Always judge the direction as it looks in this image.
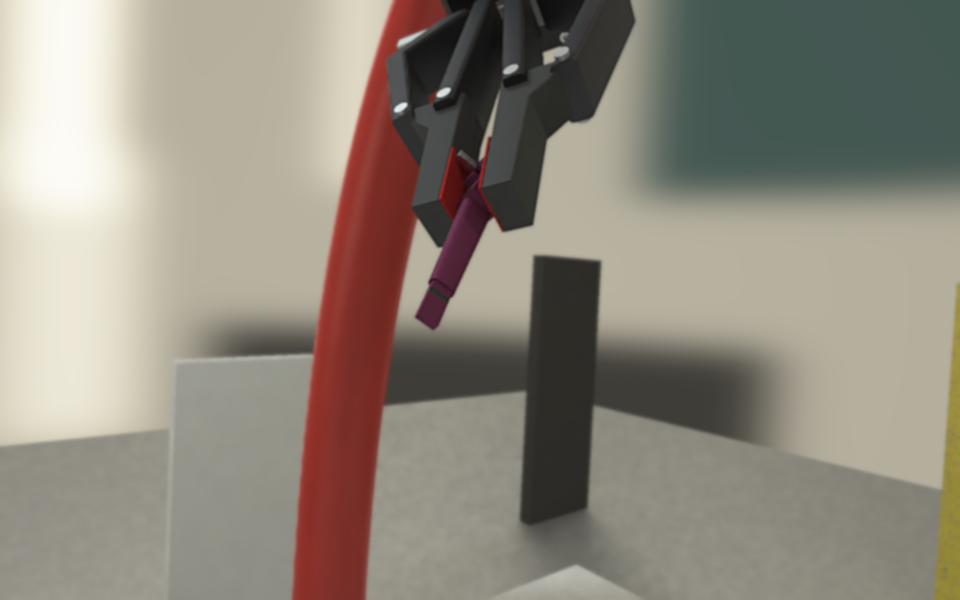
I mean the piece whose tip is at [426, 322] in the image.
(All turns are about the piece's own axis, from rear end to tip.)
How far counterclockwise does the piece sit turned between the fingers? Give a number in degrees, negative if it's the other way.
30
